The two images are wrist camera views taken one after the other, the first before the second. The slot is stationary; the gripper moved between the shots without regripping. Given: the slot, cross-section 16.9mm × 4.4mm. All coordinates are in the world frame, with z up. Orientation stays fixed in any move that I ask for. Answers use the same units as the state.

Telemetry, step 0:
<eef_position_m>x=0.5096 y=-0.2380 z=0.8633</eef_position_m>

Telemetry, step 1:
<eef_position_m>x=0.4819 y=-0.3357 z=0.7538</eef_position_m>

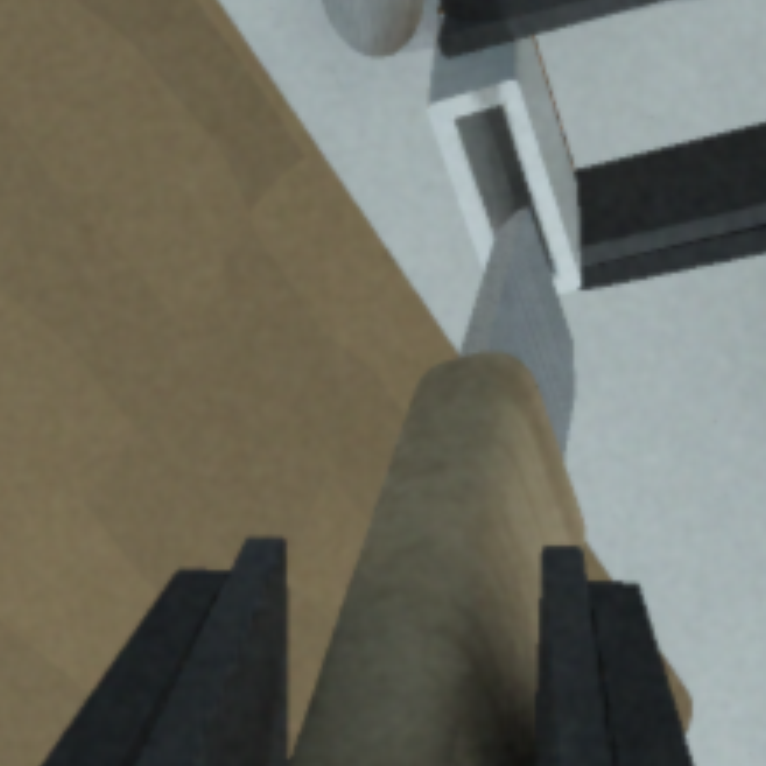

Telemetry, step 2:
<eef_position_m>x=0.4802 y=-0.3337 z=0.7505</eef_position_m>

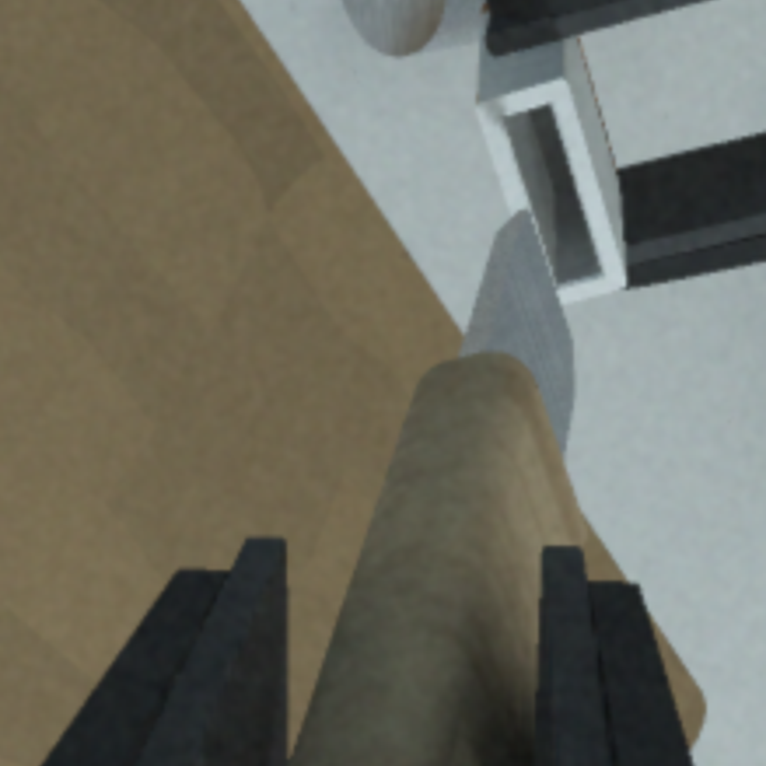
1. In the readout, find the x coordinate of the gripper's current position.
0.4802

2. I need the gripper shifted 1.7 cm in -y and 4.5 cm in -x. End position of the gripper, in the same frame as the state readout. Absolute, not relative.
x=0.4352 y=-0.3507 z=0.7505

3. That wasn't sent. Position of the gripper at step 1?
x=0.4819 y=-0.3357 z=0.7538
